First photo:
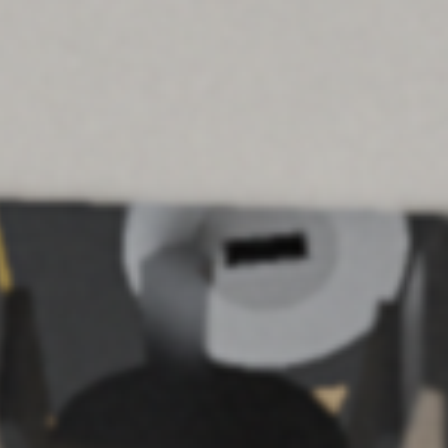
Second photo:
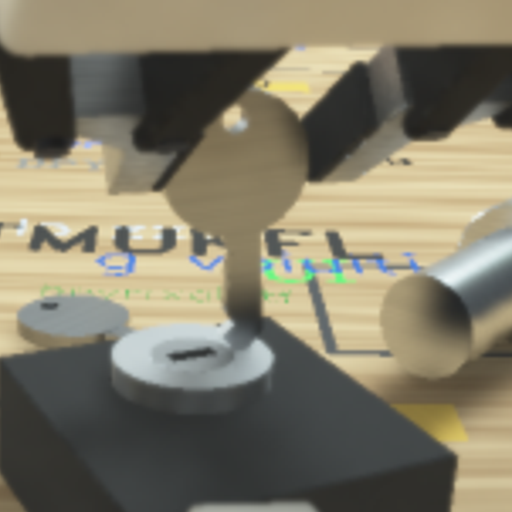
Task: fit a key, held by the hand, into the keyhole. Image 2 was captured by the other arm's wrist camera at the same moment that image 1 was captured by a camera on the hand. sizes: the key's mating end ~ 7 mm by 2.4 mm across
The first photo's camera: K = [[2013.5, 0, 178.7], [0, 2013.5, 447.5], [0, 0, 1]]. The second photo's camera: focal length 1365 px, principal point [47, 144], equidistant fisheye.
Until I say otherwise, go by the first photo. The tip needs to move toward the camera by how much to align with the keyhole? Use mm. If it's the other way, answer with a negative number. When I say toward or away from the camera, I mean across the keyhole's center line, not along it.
+1
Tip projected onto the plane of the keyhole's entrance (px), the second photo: [239, 348]
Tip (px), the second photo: [239, 347]
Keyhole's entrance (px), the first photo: [265, 249]
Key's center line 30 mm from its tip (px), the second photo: [233, 166]

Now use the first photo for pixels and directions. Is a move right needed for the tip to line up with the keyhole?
Yes

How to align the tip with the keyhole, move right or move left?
Right
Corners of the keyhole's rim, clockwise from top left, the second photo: [165, 354], [210, 347], [218, 354], [174, 361]

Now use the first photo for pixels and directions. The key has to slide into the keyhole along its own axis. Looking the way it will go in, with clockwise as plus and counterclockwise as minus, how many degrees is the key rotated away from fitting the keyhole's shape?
+9.1°

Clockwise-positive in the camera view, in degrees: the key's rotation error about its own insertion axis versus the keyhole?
9.1°
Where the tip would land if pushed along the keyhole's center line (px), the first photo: [176, 253]
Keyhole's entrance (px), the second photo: [192, 354]
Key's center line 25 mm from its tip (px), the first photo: [193, 418]
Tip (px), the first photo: [176, 254]

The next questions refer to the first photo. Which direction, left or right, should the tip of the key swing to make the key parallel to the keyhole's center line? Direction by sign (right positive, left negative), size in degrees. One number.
+4.5

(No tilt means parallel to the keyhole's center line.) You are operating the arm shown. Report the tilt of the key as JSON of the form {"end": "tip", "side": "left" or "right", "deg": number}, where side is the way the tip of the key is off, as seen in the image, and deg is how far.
{"end": "tip", "side": "left", "deg": 4.5}
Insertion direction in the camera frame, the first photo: [0.02, -0.60, 0.80]
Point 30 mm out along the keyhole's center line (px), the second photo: [199, 169]
